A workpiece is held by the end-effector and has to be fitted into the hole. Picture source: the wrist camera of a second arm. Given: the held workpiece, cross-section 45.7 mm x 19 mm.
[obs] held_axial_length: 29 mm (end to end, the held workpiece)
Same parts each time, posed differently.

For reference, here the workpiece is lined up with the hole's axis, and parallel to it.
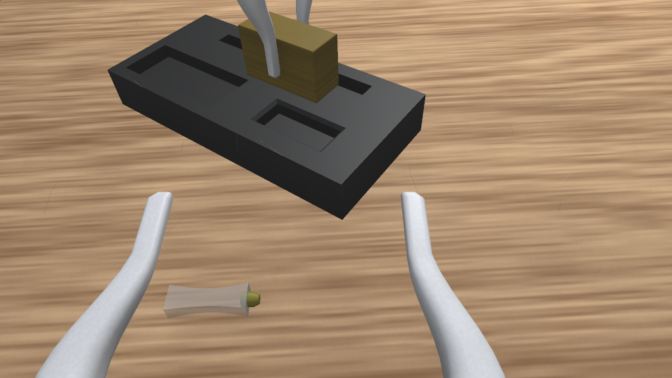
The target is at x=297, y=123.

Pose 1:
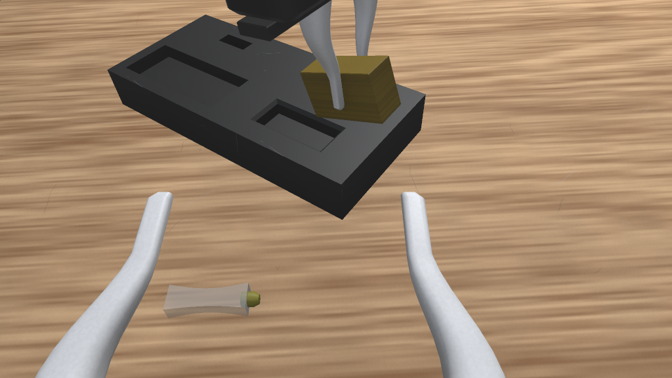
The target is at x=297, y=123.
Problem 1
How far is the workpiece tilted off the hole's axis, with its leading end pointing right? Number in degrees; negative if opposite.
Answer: 15
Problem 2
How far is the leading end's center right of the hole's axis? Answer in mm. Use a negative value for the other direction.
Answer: 34.0
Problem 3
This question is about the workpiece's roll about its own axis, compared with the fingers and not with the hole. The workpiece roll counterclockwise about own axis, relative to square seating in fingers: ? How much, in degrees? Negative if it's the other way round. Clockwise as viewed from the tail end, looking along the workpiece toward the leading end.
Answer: 0
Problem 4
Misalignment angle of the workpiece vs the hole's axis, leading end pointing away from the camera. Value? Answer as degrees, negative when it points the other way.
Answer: -11
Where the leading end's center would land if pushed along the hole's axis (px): x=357, y=121
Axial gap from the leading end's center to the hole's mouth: 7.5 mm

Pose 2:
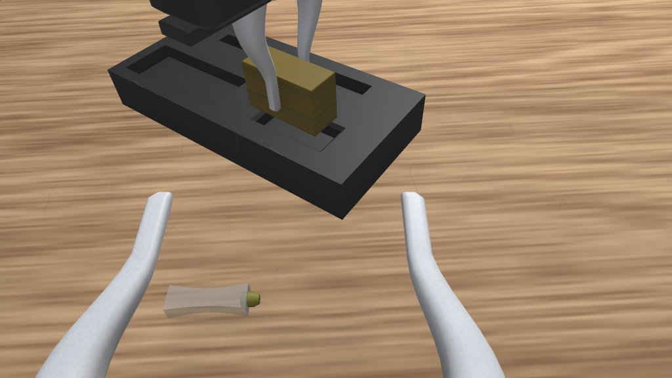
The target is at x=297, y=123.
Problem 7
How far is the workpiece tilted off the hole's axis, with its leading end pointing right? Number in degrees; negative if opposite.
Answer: 0
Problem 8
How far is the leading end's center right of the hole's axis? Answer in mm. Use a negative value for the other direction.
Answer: -1.5
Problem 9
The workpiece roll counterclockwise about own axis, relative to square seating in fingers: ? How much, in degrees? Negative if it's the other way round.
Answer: 0
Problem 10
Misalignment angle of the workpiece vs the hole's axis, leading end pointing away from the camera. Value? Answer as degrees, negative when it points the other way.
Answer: 0
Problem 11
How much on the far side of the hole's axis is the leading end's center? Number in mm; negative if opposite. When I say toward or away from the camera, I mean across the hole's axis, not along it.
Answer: -2.9
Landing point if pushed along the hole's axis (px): x=295, y=127
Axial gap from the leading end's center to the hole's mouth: 10.8 mm
